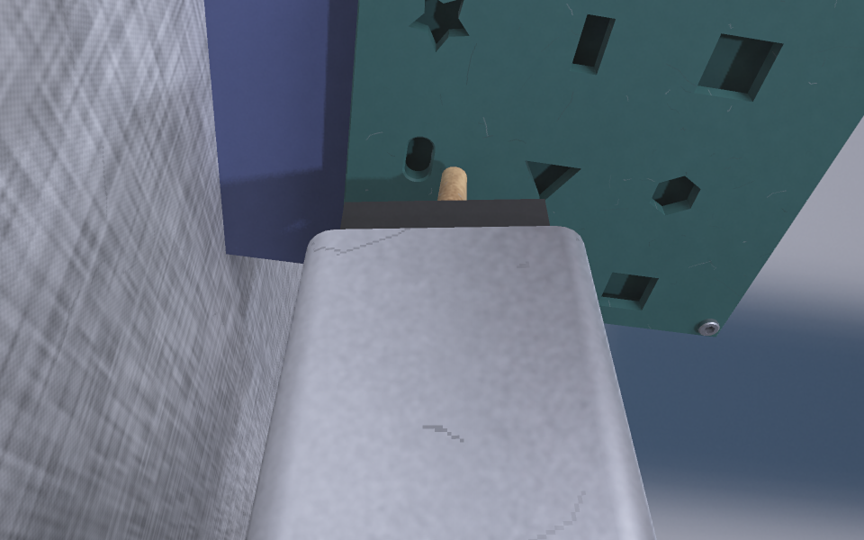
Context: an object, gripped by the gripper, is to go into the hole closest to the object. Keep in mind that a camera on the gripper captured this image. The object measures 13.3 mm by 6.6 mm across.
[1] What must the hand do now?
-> Swing the object's rear end 5 degrees right, pivoting on its tip. Roll it 10 degrees clockwise, as seen from its rear end. Shift the object 9.9 mm left and 3.0 mm towards the camera. Then slide it straight in.
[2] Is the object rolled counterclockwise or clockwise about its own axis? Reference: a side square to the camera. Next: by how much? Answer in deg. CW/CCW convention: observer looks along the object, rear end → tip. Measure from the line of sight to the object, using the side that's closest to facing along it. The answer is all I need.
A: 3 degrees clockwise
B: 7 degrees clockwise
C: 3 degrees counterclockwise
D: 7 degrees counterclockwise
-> D
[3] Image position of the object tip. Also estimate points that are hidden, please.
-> (454, 187)
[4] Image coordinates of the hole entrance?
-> (418, 159)
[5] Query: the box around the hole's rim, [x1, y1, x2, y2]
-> [404, 138, 433, 180]
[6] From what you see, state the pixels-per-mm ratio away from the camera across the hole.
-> 3.1
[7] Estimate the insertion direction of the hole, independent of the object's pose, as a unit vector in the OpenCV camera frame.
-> [0.02, -0.69, 0.73]
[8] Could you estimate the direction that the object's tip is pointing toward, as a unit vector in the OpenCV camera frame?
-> [0.11, -0.69, 0.72]
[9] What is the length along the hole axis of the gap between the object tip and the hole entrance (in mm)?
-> 7.8 mm
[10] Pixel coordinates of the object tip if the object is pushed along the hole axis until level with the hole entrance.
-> (454, 170)
